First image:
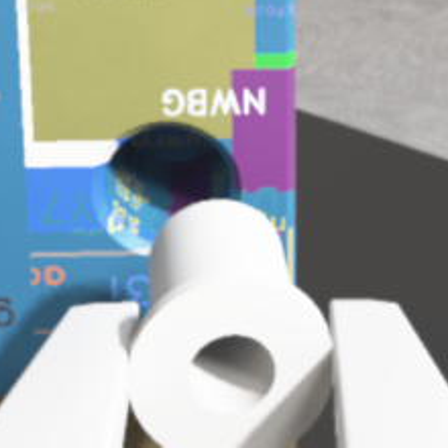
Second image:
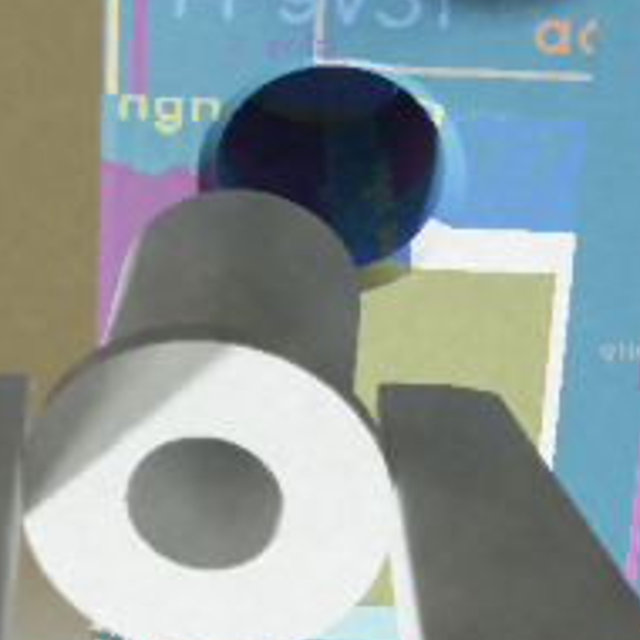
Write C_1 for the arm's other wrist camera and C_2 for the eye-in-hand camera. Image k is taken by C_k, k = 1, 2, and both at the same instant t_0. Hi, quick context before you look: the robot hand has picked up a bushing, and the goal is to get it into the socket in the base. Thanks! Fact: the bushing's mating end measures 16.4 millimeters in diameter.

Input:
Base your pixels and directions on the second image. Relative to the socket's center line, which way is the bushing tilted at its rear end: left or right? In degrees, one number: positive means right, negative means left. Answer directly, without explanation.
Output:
-5

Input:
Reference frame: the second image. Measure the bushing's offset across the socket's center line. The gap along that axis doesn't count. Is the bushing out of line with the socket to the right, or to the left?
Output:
left

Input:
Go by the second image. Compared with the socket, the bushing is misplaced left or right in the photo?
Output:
Left

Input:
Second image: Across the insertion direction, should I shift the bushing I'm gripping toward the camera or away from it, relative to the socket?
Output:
I should shift it away from the camera.

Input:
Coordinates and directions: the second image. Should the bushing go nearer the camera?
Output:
No

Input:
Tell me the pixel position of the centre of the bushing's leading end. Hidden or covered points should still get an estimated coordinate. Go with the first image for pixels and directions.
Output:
x=215, y=261

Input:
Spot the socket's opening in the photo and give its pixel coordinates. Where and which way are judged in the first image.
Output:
x=166, y=190

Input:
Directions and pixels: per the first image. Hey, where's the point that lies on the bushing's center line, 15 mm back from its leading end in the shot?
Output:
x=225, y=330

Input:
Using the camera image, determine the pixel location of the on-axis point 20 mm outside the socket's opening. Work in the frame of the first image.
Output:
x=158, y=269

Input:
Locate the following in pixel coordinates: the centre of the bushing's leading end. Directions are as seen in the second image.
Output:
x=240, y=296

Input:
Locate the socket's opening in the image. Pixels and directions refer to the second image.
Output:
x=331, y=178

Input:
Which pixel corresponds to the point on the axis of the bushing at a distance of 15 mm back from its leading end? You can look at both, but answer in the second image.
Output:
x=218, y=423

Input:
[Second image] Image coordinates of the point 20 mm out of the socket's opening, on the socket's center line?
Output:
x=341, y=321

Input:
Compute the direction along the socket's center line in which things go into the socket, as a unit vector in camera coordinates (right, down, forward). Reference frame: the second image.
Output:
[0.01, -0.34, 0.94]

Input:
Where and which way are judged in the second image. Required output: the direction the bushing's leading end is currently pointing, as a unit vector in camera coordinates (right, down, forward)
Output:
[0.10, -0.35, 0.93]

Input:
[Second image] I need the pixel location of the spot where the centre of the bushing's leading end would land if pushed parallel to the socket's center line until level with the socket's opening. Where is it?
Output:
x=240, y=170

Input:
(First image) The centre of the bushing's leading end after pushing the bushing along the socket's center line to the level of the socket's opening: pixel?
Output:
x=217, y=191
